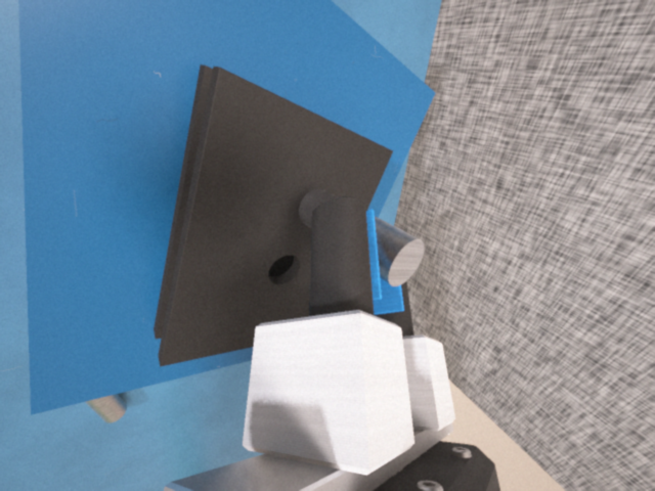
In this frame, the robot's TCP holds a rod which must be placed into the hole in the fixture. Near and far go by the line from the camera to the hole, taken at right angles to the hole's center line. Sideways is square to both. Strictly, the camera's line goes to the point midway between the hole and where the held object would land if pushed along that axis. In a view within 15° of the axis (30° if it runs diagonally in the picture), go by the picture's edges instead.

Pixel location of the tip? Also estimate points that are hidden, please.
(315, 207)
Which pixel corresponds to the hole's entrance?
(284, 270)
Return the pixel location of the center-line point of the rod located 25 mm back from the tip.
(350, 229)
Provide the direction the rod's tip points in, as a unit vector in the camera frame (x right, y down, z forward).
[-0.61, -0.45, 0.65]
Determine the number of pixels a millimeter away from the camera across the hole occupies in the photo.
1.3
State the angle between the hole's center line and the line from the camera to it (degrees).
45.1
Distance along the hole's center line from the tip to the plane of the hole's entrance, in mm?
5.8 mm
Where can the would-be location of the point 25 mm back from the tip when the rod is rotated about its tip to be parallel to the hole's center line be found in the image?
(347, 231)
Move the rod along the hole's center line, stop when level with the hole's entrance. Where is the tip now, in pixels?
(309, 202)
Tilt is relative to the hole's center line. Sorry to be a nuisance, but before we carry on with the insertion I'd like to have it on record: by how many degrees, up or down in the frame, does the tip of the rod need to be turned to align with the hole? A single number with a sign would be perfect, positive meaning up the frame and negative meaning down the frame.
+3.7°
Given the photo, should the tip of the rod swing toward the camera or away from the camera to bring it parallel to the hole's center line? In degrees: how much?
1.0° away
